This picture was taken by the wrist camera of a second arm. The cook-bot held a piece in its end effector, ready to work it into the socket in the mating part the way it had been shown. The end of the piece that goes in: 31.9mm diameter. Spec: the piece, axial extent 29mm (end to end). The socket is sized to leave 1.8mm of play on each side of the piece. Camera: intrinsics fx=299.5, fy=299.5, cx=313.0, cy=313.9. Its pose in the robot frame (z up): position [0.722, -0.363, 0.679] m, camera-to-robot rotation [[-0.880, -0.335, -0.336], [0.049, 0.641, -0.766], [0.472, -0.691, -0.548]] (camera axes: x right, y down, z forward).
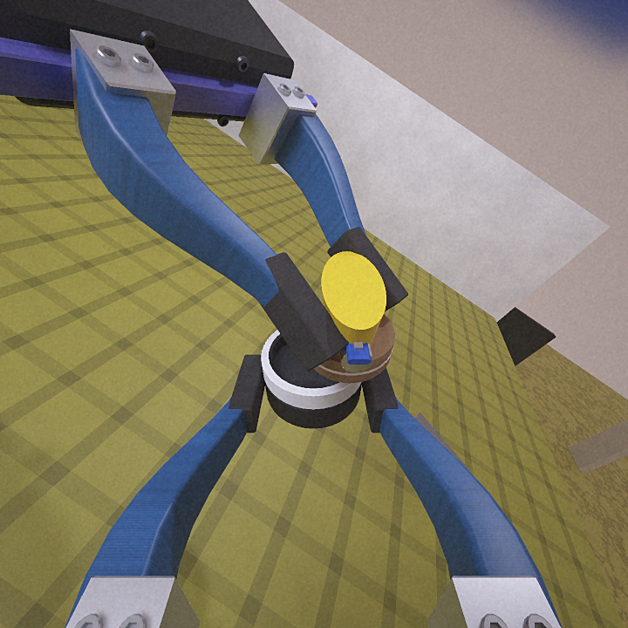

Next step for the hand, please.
Shift the piece 12.9 mm left and 8.7 mm away from the camera. Then guide it straight in.
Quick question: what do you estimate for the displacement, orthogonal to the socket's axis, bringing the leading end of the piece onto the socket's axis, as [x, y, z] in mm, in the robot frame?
[10.3, -10.2, -5.7]
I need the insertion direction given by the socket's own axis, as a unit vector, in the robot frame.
[-0.47, 0.02, -0.88]
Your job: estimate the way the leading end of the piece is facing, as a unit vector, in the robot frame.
[-0.48, 0.01, -0.88]
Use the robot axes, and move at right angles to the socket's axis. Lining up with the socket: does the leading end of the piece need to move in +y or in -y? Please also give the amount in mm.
-y, 10.2 mm
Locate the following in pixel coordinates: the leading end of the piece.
x=346, y=350
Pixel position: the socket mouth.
x=313, y=351
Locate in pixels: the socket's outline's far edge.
x=316, y=324
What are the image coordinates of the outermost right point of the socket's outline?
x=355, y=354
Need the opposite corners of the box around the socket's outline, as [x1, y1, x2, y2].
[271, 324, 355, 385]
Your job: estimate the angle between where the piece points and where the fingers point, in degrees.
53.8 degrees
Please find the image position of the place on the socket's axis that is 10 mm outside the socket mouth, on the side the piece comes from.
x=313, y=334
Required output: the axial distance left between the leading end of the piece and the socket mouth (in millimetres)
10.9 mm
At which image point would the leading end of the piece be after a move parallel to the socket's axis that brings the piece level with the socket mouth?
x=344, y=369
